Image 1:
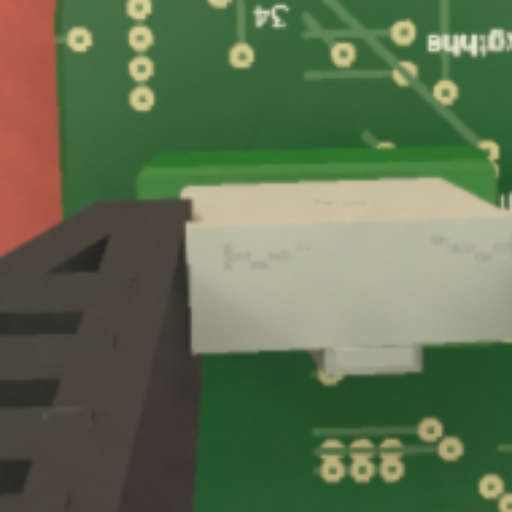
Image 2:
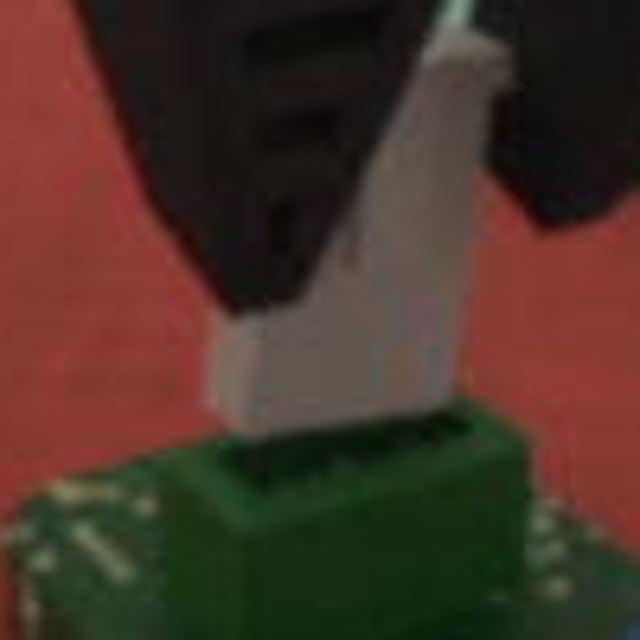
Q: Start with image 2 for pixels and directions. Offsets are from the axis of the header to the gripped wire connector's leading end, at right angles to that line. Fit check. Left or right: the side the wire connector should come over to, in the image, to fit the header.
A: Right
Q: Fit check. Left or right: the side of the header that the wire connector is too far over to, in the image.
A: Left
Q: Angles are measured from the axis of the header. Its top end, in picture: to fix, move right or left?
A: left
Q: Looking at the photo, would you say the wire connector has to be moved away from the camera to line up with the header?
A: No
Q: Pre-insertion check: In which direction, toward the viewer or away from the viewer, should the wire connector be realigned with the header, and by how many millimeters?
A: Toward the viewer, 1.3 mm
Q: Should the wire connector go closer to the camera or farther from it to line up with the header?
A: Closer
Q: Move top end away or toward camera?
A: toward
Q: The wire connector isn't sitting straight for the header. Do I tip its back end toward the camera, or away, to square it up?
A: Toward
